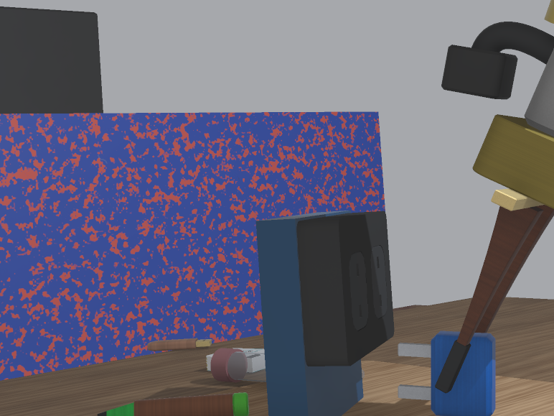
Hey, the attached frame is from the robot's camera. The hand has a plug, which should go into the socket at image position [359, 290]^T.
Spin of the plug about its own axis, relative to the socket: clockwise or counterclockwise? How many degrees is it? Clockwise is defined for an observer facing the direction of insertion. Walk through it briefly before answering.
Across its leading end, its midline runs from (398, 397) to (398, 343)
Matched to the socket, that would run from (398, 397) to (398, 343)
So it's rolled about 0°
Answer: 0 degrees
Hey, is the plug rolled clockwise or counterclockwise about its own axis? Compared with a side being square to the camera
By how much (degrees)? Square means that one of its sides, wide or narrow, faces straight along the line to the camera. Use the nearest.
11 degrees counterclockwise
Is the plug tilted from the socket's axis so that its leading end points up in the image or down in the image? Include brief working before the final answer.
Leading end at (398, 370)
30 mm back along its center line: (455, 373)
If it were straight, that would be at (455, 369)
The difference has a component of 4.2 px down in the image
At about 1.98 px/mm, that's 4.2 / 1.98 = 2.1 mm
Its back end leans asin(2.1 / 30) = 4° that way, so its leading end points up in the image
Answer: Up
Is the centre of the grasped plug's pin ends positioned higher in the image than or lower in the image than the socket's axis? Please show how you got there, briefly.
Leading end at (398, 370), socket at (359, 290)
Gap along the axis ≈ 19.9 mm
Pushed straight in, it lands at (361, 370)
Its miss has a component of 79.9 px down in the image
Scale that way ≈ 1.9 px/mm
Offset = 79.9 / 1.9 = 42.1 mm
Answer: Lower
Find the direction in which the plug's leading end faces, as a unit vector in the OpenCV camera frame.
[-0.95, 0.00, 0.30]
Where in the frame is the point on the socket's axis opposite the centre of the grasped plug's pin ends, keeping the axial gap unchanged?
(395, 289)
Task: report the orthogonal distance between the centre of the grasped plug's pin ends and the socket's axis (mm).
42.0
